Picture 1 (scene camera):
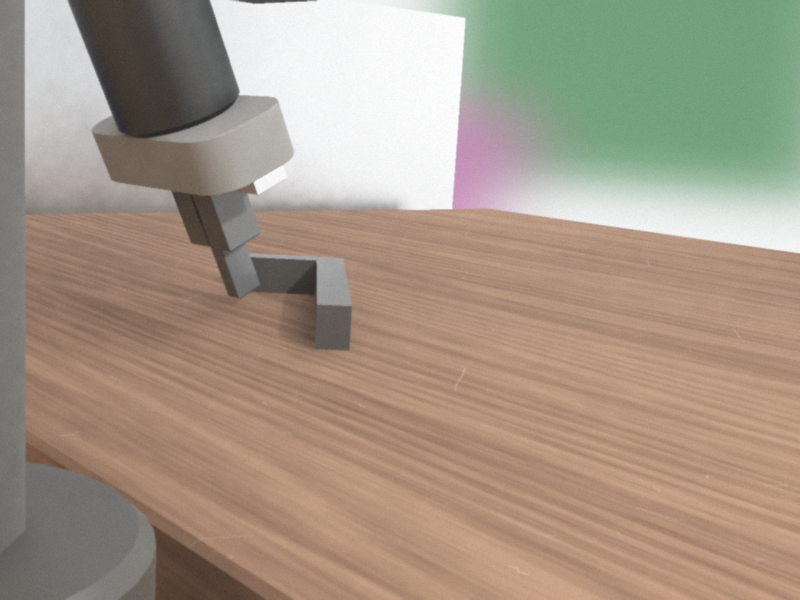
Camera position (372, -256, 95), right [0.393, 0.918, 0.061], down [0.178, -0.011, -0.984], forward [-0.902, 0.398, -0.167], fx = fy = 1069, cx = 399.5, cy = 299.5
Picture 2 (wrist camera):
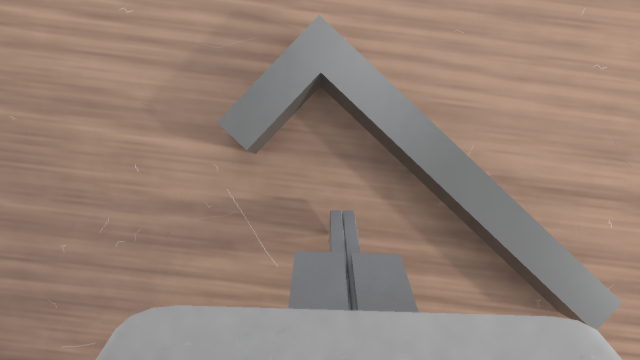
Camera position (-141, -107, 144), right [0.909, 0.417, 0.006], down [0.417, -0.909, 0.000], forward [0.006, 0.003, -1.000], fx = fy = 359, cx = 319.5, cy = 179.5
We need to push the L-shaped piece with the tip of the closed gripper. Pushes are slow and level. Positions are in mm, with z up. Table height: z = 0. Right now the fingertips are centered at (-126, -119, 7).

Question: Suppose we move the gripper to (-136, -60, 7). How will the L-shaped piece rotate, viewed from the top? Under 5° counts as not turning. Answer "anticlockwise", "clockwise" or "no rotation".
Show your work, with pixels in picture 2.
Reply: The push goes from (341, 224) to (383, 72).
In picture 2, it goes mostly up.
The center of mass is at (412, 159).
The push's line passes left of the center of mass.
Pushing up, left of the center of mass, turns it clockwise.
Answer: clockwise

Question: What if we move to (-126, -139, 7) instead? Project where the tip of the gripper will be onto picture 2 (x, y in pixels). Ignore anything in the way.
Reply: (319, 272)
